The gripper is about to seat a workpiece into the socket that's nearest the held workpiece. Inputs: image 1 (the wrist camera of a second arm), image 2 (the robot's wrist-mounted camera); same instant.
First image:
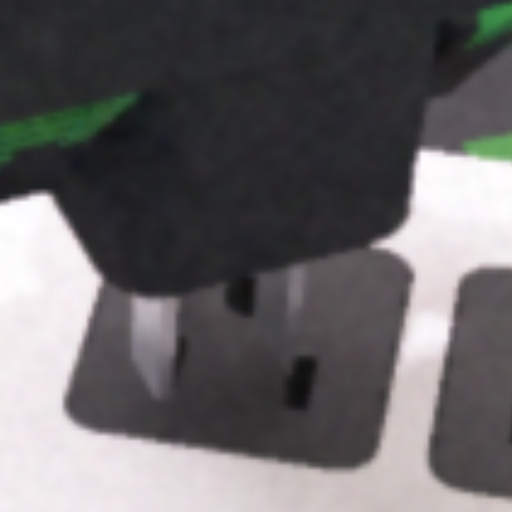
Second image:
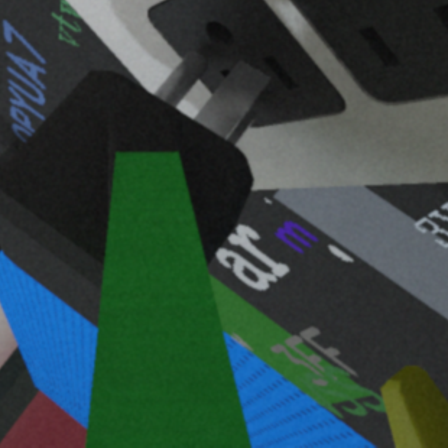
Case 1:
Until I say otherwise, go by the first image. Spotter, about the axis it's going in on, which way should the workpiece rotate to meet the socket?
Clockwise

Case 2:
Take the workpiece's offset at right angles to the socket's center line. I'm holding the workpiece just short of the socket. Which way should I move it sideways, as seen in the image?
Right.

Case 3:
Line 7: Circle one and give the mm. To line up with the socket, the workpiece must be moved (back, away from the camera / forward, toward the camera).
Back, away from the camera, 1.0 mm

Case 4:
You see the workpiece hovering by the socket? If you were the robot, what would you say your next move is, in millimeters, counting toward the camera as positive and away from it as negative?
-1.0 mm

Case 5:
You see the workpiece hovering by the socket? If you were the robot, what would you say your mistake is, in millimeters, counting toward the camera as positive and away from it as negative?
+1.0 mm
